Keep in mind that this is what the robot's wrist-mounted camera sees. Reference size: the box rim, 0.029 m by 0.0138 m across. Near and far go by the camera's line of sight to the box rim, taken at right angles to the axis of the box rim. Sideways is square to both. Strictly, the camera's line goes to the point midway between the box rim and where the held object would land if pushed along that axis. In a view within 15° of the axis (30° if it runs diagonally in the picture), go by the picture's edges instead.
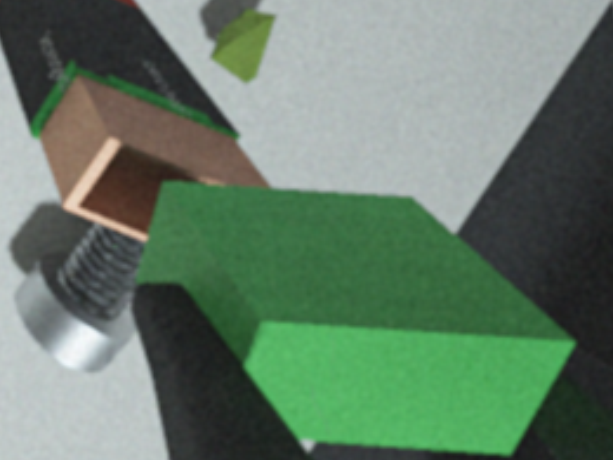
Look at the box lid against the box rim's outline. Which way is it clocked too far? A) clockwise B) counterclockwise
B
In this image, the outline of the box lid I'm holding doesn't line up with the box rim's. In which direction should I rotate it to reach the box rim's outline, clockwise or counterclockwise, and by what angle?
Clockwise, 19°.
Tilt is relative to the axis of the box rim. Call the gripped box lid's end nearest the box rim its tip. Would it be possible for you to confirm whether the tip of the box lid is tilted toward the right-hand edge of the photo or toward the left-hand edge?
It is tilted toward the left-hand edge.
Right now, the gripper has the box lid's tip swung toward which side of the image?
Left
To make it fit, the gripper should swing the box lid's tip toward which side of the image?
Right
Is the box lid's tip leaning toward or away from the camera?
It's leaning toward the camera.
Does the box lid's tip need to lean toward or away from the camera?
It needs to lean away from the camera.
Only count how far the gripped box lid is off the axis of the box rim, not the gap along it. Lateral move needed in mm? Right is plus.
-8.6 mm
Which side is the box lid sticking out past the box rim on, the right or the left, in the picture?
right
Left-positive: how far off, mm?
-8.6 mm
